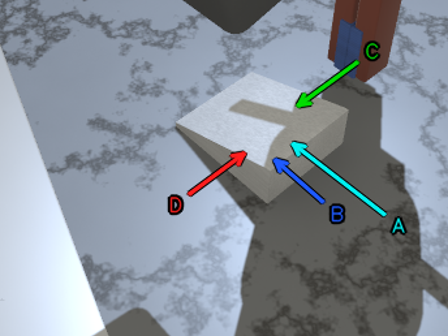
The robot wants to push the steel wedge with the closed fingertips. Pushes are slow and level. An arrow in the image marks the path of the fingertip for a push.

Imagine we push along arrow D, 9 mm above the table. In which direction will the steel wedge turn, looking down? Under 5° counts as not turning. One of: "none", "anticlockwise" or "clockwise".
none
